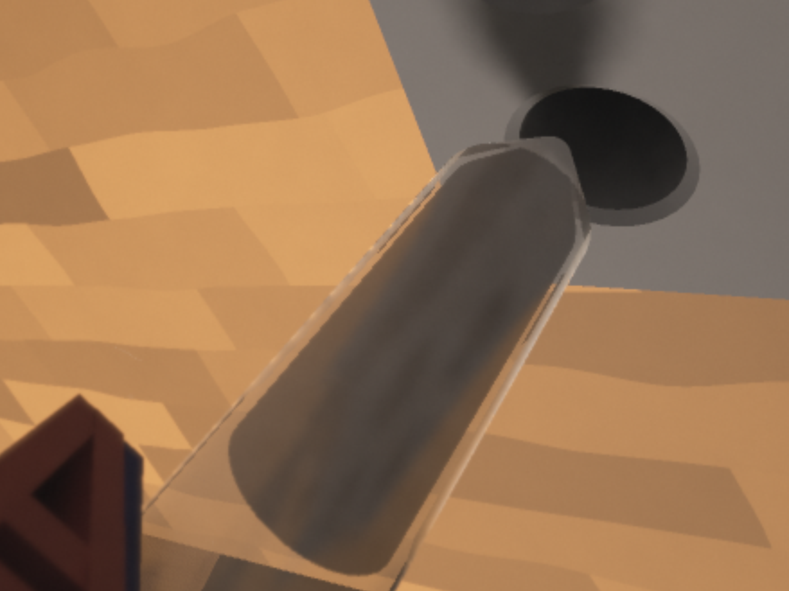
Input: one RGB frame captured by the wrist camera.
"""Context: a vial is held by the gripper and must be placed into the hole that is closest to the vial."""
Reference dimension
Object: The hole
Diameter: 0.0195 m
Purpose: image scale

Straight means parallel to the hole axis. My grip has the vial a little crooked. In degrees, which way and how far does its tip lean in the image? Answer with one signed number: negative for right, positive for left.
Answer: -7.1°

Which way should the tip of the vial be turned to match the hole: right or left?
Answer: Left

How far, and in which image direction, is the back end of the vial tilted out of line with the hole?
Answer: 7.1° to the left

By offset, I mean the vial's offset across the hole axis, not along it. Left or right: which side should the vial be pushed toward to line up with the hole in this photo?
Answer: right

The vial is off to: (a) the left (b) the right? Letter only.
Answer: a

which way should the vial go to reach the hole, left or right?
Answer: right

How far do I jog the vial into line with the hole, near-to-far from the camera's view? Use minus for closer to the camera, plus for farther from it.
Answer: +3 mm

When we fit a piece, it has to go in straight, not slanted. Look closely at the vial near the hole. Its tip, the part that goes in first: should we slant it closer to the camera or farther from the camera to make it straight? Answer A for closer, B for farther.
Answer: A

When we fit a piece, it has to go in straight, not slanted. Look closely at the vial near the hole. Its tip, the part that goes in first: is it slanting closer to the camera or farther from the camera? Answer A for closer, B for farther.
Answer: B
